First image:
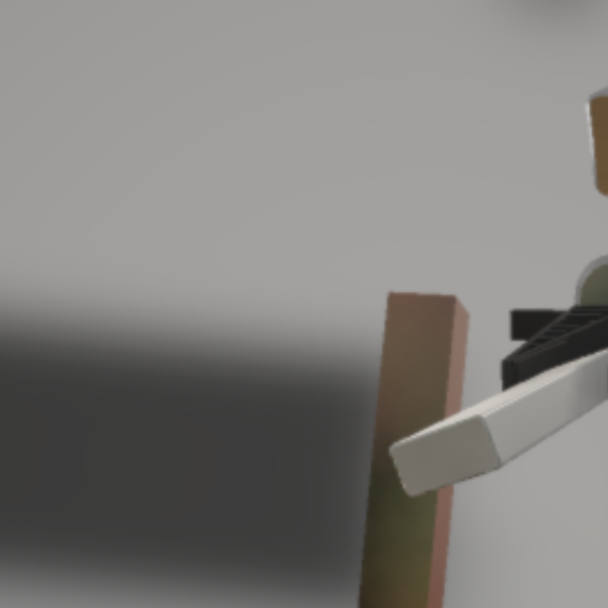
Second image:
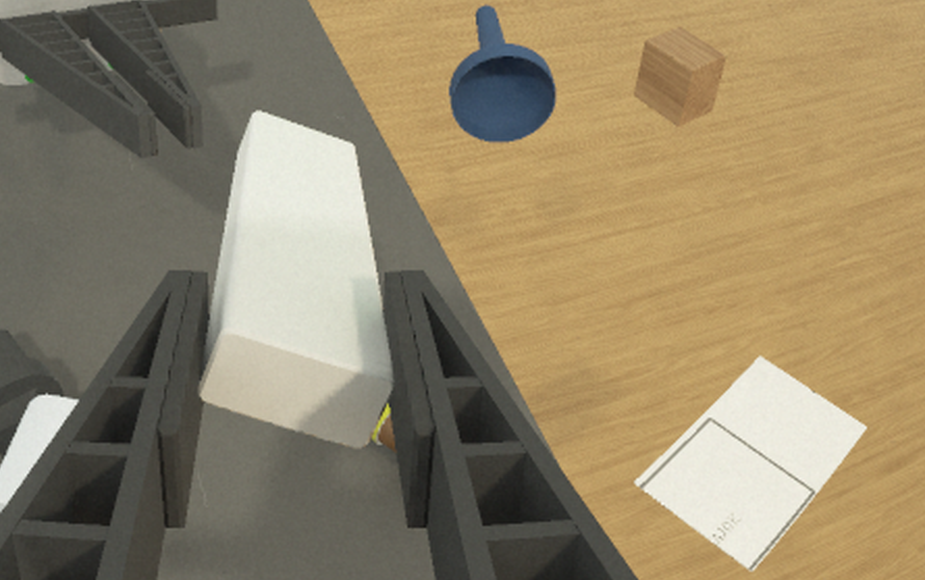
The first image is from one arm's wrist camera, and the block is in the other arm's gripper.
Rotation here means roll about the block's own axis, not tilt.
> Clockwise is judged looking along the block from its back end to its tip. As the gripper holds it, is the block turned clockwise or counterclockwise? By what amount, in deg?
Clockwise, 20 deg
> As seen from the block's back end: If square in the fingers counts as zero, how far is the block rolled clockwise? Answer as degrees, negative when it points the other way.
20
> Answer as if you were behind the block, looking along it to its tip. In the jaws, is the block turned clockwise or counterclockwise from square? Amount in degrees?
Clockwise, 20 deg
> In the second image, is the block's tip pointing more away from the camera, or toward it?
Away
